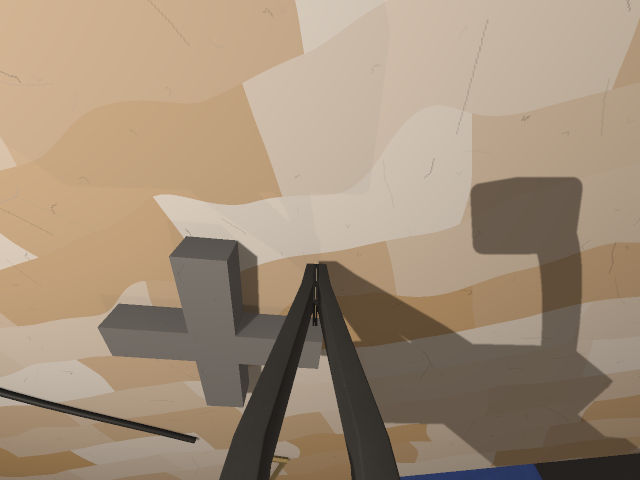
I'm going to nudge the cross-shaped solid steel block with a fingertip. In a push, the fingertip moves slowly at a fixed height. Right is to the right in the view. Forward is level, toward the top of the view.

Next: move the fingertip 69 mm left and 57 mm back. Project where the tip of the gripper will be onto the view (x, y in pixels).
[217, 340]

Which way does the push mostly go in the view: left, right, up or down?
left

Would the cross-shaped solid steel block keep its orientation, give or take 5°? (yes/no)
yes

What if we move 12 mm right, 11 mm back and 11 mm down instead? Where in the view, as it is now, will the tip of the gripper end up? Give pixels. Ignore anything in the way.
[335, 279]
